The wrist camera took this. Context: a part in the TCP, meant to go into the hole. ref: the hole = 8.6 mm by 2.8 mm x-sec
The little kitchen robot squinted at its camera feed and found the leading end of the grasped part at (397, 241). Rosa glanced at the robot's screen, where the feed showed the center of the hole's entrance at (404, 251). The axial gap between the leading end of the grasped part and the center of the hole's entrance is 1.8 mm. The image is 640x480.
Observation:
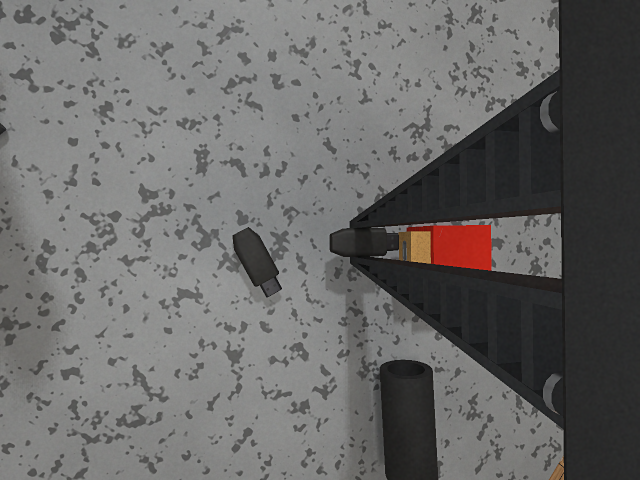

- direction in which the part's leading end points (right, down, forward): [0.98, -0.02, 0.21]
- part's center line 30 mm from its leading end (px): (335, 242)
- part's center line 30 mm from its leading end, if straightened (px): (335, 242)
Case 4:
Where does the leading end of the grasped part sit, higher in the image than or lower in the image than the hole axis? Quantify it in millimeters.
higher, 4.5 mm
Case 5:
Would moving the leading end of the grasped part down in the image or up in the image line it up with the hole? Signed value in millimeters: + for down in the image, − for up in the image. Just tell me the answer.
4.5
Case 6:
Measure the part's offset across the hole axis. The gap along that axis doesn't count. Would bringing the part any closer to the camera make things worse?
No
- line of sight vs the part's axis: 64.3 degrees
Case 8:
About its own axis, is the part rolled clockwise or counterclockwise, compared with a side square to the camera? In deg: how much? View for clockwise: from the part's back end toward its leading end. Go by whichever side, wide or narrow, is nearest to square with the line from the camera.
clockwise, 0.9 degrees
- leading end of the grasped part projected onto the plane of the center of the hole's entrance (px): (401, 241)
